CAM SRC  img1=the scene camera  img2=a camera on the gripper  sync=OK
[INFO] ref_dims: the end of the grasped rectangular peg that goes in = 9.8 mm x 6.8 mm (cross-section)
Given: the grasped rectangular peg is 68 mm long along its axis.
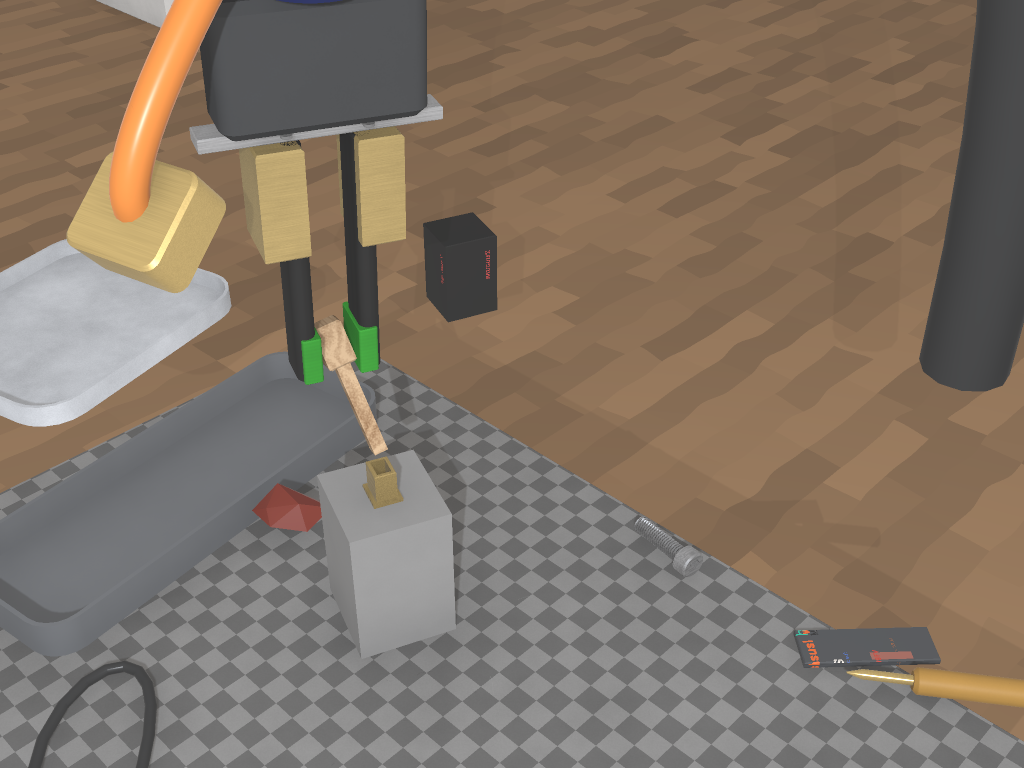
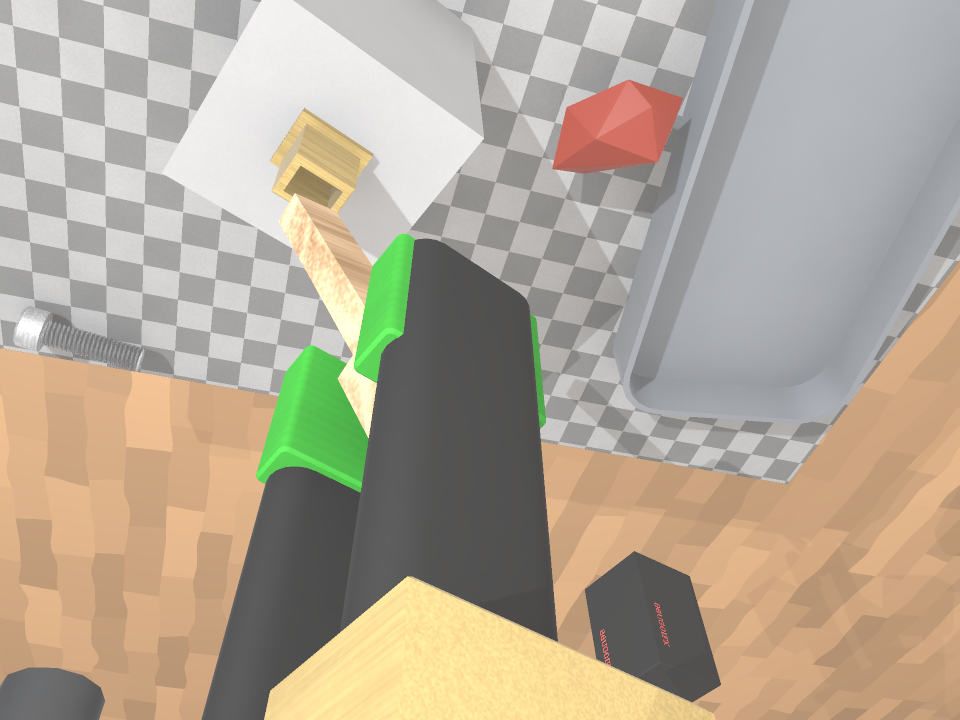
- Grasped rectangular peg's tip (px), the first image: (379, 449)
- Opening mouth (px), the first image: (380, 466)
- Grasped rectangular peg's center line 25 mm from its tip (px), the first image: (359, 404)
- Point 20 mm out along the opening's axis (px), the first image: (378, 434)
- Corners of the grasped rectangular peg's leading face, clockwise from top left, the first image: (370, 449), (382, 443), (387, 449), (375, 455)
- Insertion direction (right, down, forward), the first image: [0.00, 0.82, 0.58]
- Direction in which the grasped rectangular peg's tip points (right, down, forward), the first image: [0.34, 0.87, 0.36]
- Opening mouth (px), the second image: (313, 191)
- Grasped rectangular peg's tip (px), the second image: (307, 216)
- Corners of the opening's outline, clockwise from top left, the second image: (300, 165), (343, 192), (325, 216), (283, 190)
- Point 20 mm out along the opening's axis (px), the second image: (301, 240)
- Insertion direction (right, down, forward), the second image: [-0.04, -0.63, 0.77]
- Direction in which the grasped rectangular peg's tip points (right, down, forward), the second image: [-0.43, -0.59, 0.68]
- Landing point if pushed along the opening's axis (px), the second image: (313, 190)
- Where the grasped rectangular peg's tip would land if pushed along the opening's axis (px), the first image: (380, 466)
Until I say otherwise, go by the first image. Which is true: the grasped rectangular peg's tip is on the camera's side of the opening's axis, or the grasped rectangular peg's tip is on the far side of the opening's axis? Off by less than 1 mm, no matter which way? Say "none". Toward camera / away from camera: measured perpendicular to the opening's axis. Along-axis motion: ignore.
none
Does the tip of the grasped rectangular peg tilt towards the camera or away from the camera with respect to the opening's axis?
Towards
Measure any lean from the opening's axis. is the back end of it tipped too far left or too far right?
left
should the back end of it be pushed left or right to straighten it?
right
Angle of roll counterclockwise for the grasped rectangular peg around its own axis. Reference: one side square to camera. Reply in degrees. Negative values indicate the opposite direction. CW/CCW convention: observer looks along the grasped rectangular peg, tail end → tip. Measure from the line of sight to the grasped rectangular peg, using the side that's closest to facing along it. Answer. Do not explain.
6
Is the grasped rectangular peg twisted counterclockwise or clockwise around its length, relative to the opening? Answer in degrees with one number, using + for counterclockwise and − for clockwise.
0
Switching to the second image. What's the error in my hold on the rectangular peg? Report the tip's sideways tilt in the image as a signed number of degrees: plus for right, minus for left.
-22°
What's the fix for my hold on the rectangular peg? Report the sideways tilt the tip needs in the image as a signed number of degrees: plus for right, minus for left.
22°
